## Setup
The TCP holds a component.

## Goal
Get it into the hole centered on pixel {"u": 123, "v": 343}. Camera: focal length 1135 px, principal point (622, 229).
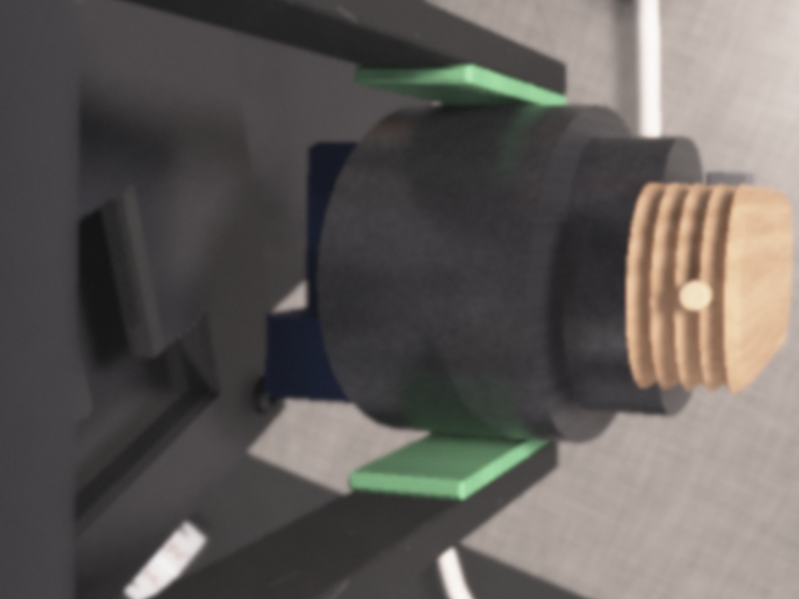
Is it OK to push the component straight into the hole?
Not yet. Tilt the component's tail end 2° down in the image and 3° away from the camera, pivoting on its leading end. Turn it 22° counterclockwise, as seen from its tail end. Move the component 11 mm down in the image and 21 mm towards the camera. Then guide it straight in.
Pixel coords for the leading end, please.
(326, 261)
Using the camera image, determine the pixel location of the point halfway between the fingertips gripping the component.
(516, 265)
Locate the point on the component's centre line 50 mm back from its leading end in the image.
(721, 276)
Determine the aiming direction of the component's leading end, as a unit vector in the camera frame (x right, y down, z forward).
[-0.97, -0.03, 0.23]
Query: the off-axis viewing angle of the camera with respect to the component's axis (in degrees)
62°
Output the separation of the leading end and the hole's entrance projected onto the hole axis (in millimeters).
13 mm
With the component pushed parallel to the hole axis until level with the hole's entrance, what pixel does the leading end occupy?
(234, 254)
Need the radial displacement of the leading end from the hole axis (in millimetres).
24 mm
